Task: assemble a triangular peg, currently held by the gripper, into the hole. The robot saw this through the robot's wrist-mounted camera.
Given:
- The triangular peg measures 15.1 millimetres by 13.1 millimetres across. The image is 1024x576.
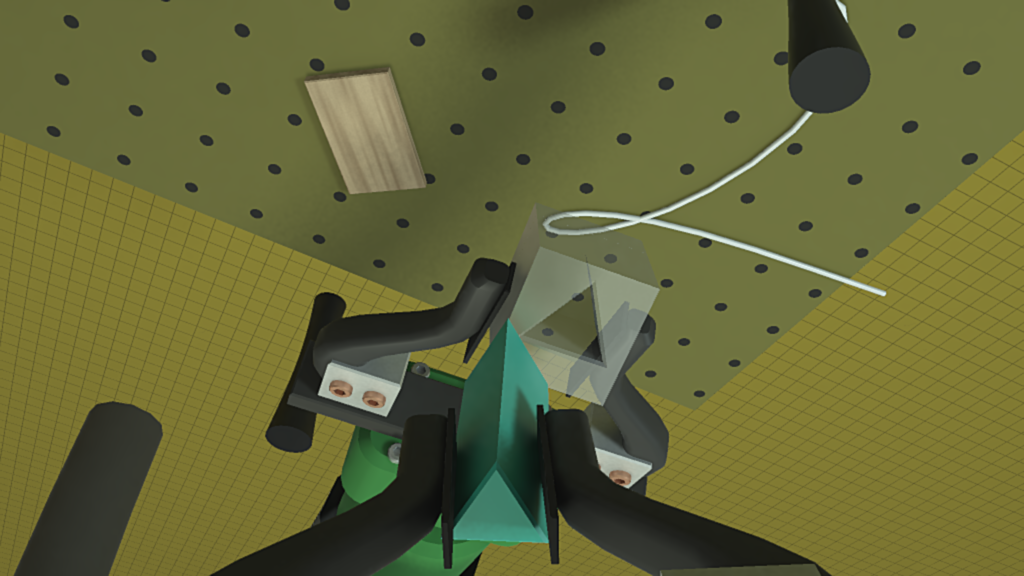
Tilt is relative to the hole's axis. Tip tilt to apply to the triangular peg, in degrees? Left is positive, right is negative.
+2.2°

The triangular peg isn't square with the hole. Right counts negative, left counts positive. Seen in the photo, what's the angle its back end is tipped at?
2.2°

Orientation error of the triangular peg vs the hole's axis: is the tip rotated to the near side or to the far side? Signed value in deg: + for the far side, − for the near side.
0.9

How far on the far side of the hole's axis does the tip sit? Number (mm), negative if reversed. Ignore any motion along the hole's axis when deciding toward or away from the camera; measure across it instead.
3.6

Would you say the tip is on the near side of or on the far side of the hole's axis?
far side

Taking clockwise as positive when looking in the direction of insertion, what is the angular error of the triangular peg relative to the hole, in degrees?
-19.7°
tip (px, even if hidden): [507, 360]
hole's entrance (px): [572, 329]
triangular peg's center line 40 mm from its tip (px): [497, 492]
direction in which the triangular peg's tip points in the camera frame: [0.04, -0.40, 0.91]
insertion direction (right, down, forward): [0.00, -0.41, 0.91]
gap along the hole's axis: 3.1 mm
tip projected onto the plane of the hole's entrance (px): [507, 352]
